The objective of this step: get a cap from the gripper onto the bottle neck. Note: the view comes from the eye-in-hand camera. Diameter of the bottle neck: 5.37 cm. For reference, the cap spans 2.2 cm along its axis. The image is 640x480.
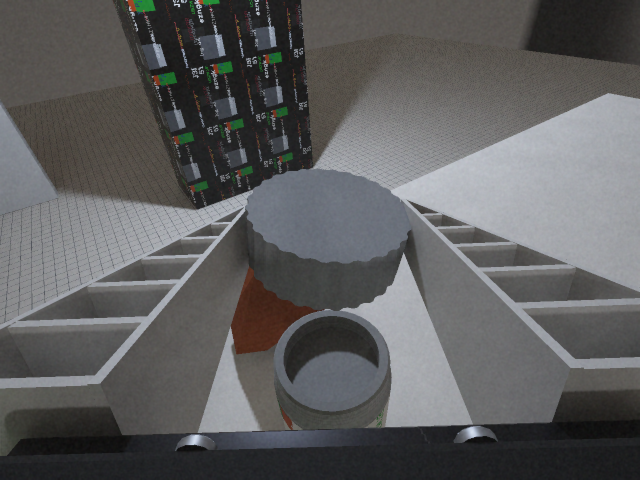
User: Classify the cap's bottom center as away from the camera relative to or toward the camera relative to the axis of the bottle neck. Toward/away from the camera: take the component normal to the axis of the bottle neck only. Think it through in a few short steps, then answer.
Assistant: Bottom at (323, 252), bottle neck at (331, 354)
Gap along the axis ≈ 48.7 mm
Pushed straight on, it lands at (327, 326)
Its miss has a component of 28.1 px away from the camera
Scale that way ≈ 1.79 px/mm
Offset = 28.1 / 1.79 = 15.7 mm
Final answer: Away
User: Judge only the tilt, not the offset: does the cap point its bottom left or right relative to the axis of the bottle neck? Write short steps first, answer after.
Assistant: Bottom at (323, 252)
20 mm back along its center line: (328, 211)
If it were straight, that would be at (320, 211)
The difference has a component of 8.2 px right
At about 2.71 px/mm, that's 8.2 / 2.71 = 3.0 mm
Its top leans asin(3.0 / 20) = 9° that way, so its bottom points left
Final answer: Left
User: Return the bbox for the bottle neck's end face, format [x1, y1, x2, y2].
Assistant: [275, 310, 387, 411]
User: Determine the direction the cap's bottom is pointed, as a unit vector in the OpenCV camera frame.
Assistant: [-0.10, 0.78, 0.62]
